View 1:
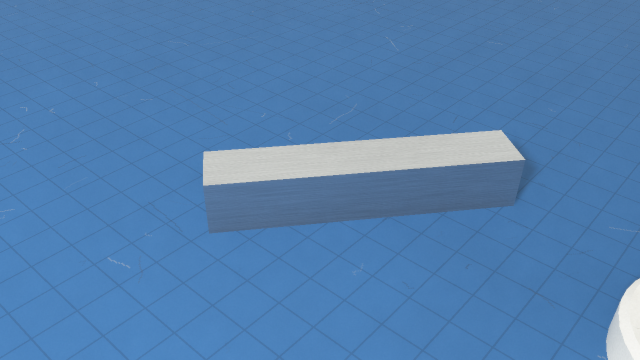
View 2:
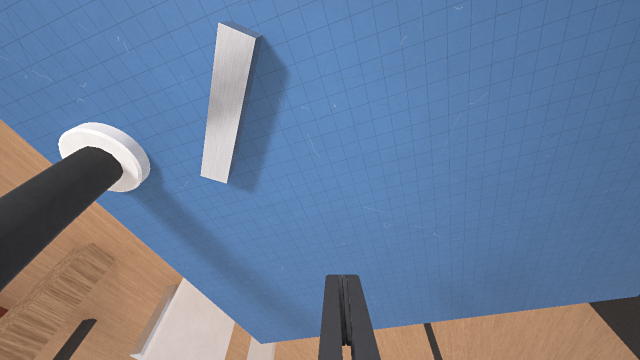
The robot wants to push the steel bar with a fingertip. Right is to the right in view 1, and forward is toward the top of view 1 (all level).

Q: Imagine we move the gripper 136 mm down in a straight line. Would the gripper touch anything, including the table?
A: No
